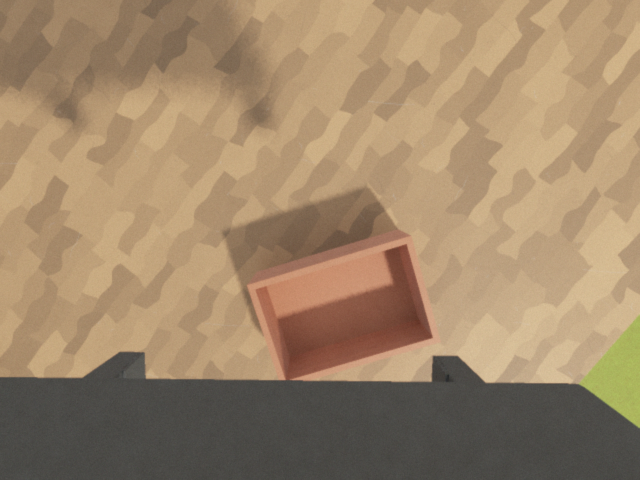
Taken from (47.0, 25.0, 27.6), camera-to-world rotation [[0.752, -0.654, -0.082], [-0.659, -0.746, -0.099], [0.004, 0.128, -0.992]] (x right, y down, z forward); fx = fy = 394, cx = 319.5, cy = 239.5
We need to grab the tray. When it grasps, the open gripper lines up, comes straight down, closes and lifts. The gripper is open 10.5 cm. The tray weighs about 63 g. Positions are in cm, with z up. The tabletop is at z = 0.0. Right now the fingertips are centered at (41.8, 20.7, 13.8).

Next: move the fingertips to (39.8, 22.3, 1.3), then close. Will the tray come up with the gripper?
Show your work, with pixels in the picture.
Open fingertips: (188, 288) and (342, 290)
Their height above the table: 1.3 cm
Way in: clear.
The fingers overlap it by 2.6 cm from their tips.
Width at the pads: 0.7 cm
Once gripped, the pads press on it head-on.
Weight: about 63 g
Center of mass: (342, 302), 5.7 cm horizontally from the middle of where it's gripped
The pads can hold that.
Answer: Yes
